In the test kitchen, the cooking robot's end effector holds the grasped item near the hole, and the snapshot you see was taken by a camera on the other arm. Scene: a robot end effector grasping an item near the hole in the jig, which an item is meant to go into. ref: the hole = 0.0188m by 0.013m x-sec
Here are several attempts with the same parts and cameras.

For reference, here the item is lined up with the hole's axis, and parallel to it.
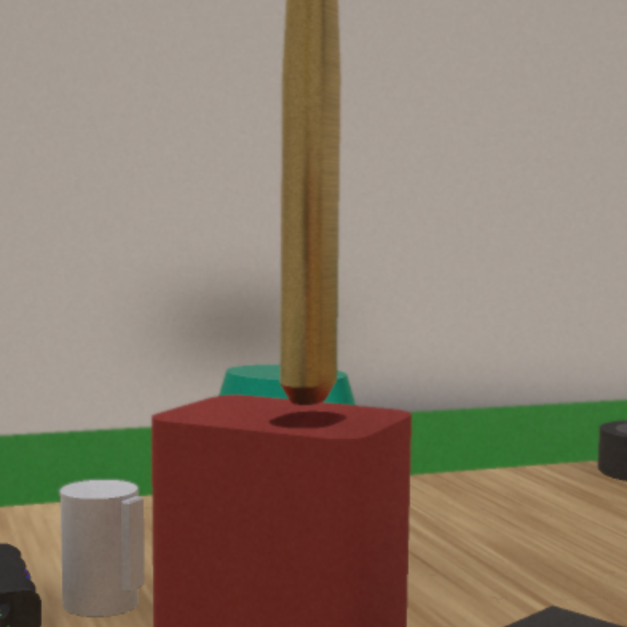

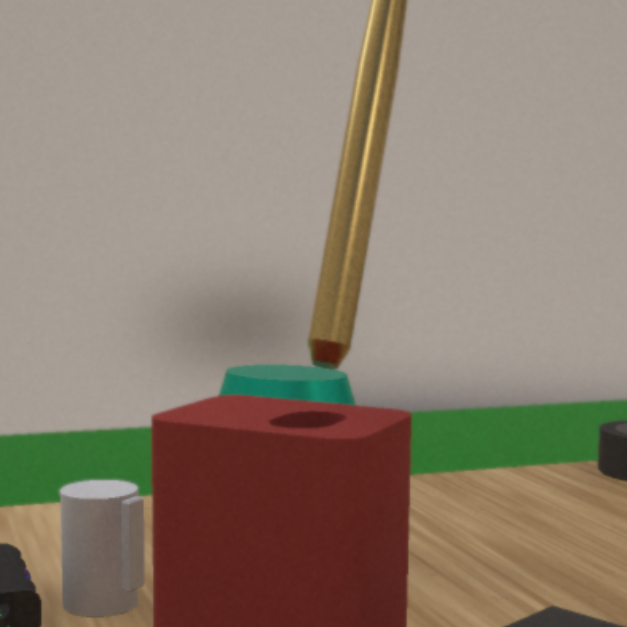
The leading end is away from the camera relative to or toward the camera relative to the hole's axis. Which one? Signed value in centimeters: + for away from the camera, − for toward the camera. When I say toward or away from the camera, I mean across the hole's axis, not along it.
0.8
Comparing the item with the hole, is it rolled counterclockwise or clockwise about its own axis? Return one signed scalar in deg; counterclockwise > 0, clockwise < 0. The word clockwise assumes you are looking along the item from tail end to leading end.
24
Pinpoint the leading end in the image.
[325, 365]
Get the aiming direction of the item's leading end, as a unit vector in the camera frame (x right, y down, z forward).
[-0.17, 0.98, -0.13]

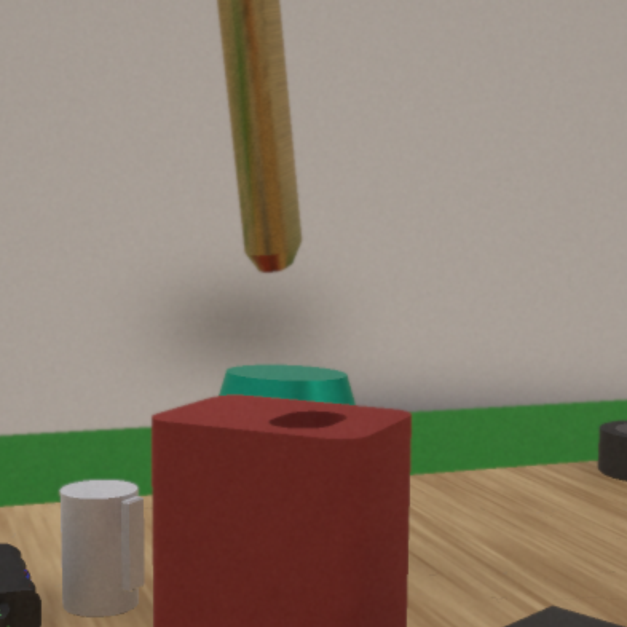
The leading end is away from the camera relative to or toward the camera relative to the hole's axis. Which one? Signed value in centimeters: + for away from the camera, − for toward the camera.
-0.4
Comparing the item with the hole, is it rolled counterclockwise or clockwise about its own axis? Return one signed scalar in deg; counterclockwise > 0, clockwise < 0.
4
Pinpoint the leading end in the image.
[275, 266]
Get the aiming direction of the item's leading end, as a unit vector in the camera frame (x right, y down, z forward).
[0.09, 0.94, 0.33]

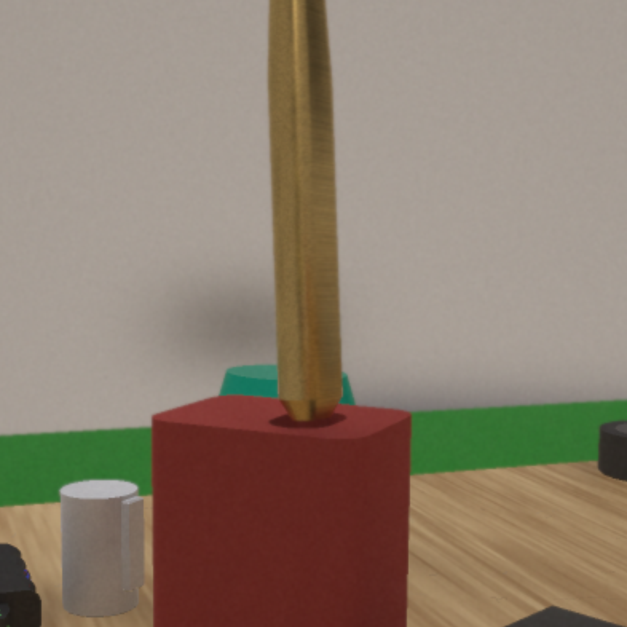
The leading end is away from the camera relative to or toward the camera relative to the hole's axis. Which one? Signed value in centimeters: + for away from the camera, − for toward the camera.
-1.2
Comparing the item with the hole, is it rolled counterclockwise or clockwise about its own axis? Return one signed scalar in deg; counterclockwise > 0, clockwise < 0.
-9
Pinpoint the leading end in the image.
[311, 418]
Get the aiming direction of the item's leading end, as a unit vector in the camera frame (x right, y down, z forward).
[0.03, 1.00, 0.05]

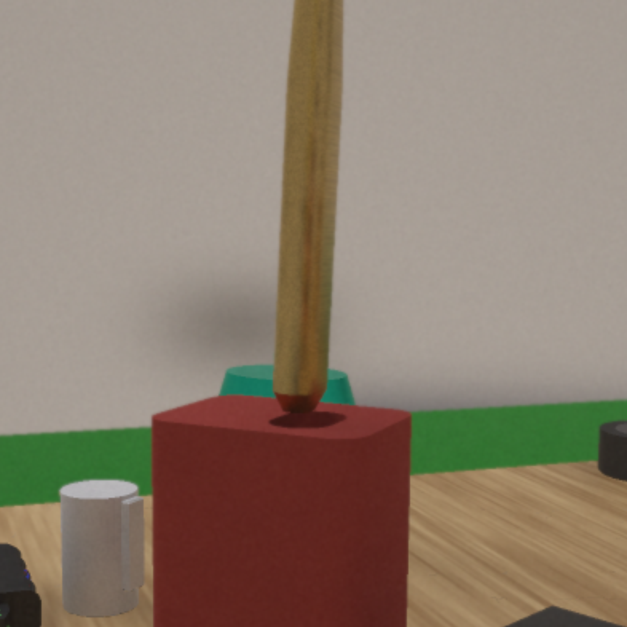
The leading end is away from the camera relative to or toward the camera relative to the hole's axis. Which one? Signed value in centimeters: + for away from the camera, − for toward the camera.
-0.2
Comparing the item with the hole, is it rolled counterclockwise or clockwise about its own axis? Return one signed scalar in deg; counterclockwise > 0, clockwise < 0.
6
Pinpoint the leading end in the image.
[299, 409]
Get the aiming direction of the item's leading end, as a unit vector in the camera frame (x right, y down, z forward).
[-0.05, 0.99, 0.13]

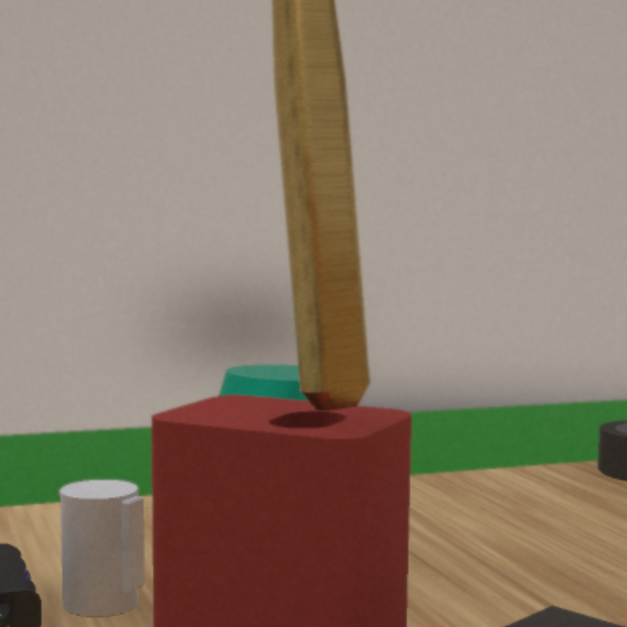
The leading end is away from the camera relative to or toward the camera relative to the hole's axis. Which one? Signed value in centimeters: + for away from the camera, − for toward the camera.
-0.3
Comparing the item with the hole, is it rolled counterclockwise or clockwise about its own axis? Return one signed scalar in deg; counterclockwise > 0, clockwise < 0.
-32
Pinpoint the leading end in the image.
[337, 407]
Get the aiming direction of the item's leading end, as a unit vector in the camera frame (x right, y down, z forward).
[0.08, 0.99, 0.10]

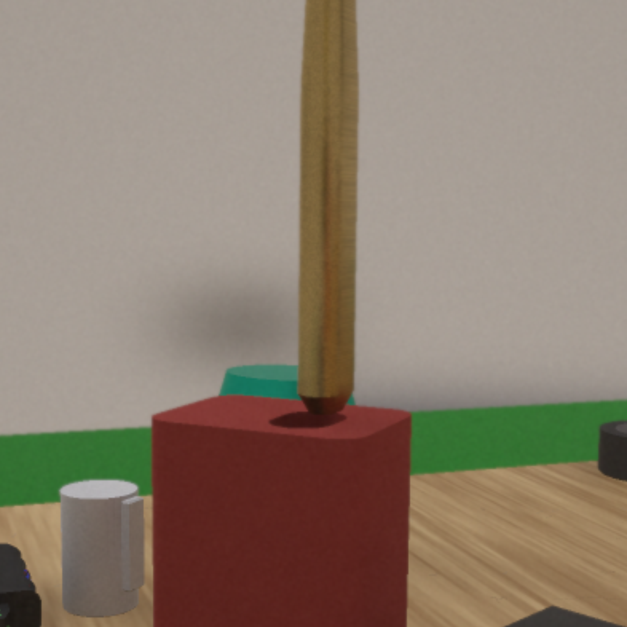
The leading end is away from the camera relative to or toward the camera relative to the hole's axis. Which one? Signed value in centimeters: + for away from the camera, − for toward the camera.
0.0
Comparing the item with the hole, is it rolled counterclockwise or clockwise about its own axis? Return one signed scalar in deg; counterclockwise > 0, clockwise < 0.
0
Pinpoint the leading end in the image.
[326, 411]
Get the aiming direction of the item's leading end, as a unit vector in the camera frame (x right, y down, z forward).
[-0.01, 0.99, 0.15]

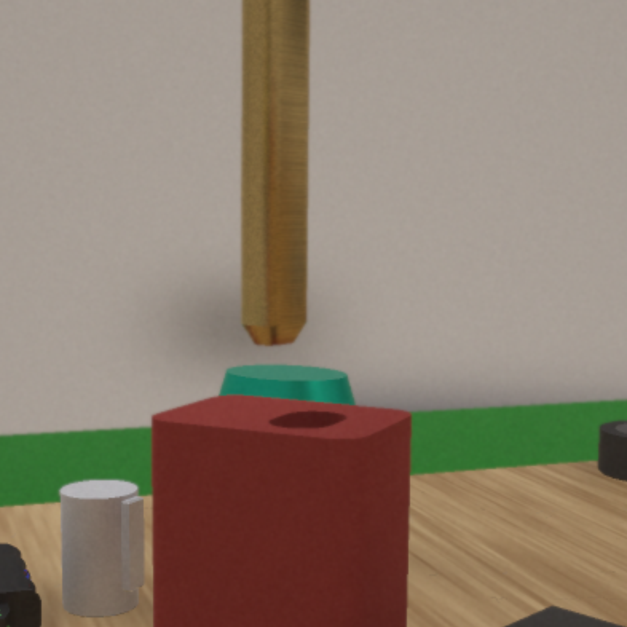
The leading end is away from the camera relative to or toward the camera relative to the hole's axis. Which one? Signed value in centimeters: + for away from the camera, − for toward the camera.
-0.6
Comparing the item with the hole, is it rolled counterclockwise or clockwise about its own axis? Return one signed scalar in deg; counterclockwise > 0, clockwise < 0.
-13
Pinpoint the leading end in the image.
[274, 343]
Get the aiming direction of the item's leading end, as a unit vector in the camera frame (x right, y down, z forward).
[-0.01, 0.99, 0.15]
